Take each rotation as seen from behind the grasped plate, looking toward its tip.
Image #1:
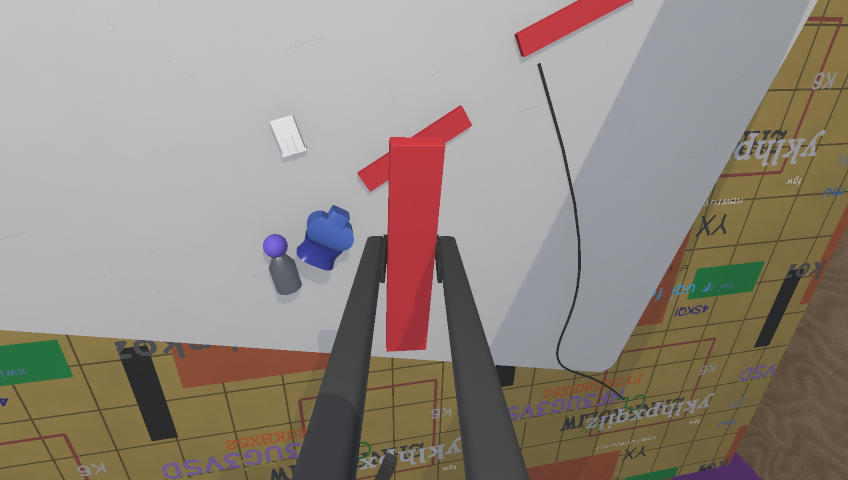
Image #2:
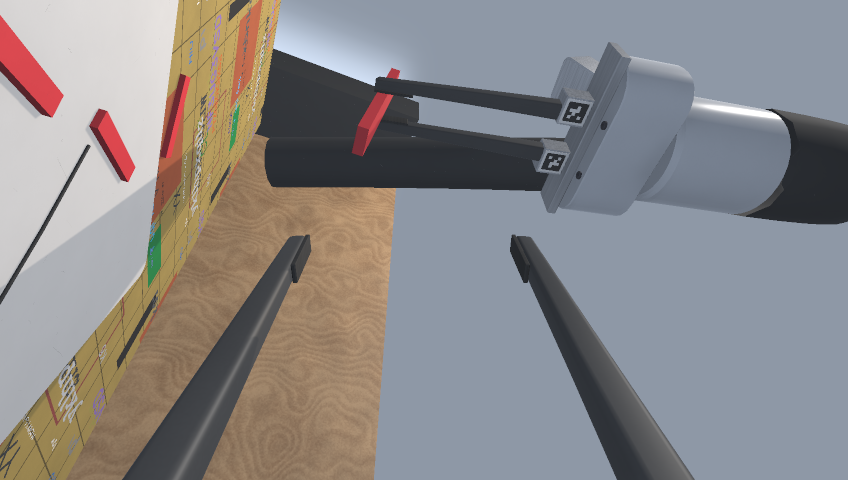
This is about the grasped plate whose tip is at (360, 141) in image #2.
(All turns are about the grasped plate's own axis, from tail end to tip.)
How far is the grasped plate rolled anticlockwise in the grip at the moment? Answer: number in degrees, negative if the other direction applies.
6
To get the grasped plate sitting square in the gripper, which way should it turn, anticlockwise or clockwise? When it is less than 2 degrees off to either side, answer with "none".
clockwise
